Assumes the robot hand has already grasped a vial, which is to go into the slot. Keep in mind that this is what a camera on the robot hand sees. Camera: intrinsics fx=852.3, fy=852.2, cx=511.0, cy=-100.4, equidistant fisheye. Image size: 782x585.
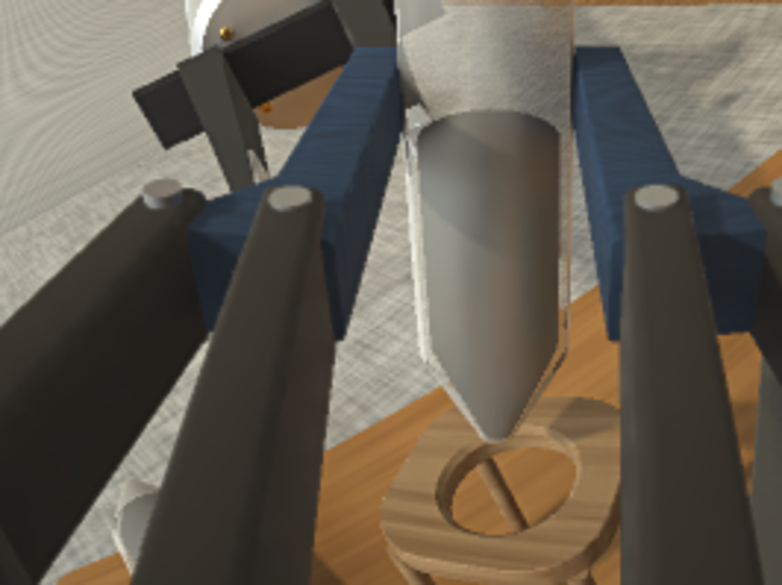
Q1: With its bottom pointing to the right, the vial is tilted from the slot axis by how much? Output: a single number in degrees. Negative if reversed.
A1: -16
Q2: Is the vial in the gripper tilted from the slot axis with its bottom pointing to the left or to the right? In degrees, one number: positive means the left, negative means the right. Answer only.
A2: +16
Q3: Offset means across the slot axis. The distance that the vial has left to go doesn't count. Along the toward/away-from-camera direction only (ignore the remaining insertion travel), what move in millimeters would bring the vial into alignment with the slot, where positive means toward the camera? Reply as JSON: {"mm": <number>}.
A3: {"mm": 3}
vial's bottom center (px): (497, 432)
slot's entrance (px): (507, 478)
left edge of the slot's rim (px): (444, 505)
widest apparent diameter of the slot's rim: 137 px
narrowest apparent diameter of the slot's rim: 94 px
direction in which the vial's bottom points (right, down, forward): [0.01, 0.98, 0.17]
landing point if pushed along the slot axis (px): (514, 465)
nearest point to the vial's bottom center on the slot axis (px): (490, 445)
